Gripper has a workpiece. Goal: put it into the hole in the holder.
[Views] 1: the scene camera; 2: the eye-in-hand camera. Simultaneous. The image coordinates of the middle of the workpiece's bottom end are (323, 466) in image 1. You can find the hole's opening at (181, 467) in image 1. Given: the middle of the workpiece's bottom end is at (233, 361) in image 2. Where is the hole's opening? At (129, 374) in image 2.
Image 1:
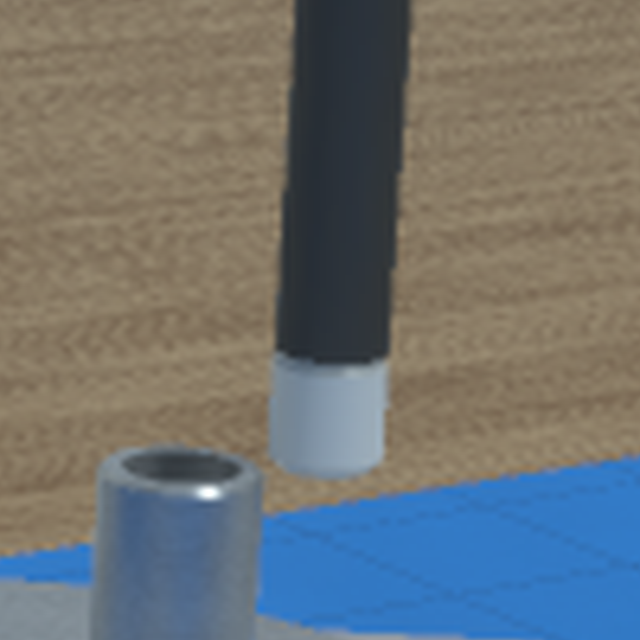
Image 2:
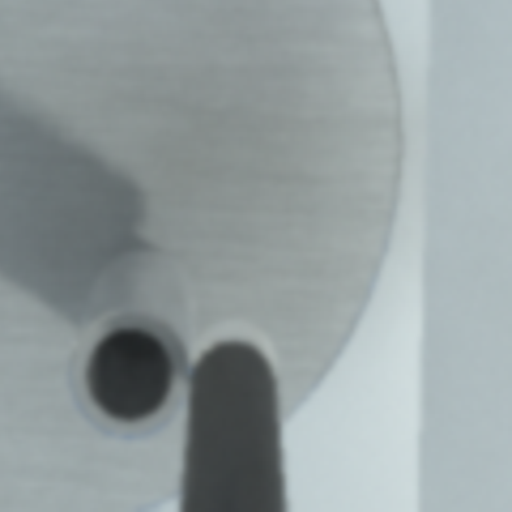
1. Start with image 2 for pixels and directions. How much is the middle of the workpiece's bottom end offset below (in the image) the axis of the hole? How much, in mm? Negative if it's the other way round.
-1.4

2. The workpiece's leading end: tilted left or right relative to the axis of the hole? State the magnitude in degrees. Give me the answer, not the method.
0°

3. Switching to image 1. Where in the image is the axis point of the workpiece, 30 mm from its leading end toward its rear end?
(347, 96)

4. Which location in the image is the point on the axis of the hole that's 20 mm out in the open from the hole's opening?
(195, 221)

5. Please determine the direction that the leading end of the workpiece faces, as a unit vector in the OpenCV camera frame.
[-0.05, 0.96, 0.26]

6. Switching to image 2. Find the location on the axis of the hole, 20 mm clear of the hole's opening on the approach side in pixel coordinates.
(118, 432)

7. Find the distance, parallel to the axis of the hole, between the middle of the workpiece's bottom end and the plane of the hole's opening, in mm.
0.2 mm

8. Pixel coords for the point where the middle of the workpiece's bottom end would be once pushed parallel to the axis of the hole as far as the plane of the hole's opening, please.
(233, 361)

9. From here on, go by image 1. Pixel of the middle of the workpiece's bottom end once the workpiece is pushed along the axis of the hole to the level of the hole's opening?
(323, 468)
